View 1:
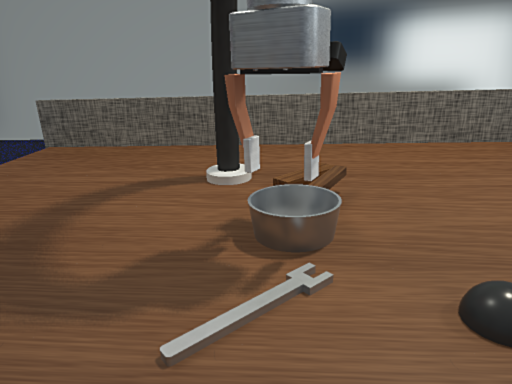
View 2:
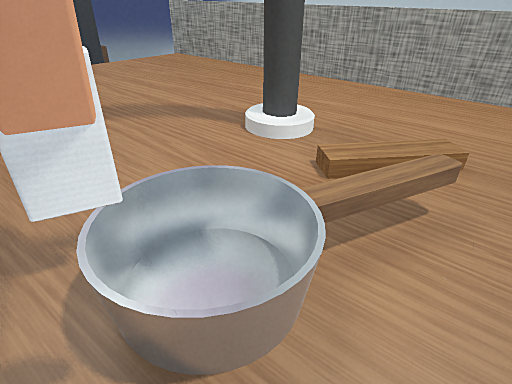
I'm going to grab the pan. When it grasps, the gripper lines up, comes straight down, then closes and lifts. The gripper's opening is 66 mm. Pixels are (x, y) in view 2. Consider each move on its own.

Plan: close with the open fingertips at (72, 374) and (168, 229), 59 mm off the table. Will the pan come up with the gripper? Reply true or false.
false

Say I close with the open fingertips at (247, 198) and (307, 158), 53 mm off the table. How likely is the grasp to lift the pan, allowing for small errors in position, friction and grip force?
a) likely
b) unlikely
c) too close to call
b

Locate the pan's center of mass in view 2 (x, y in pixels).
(228, 255)
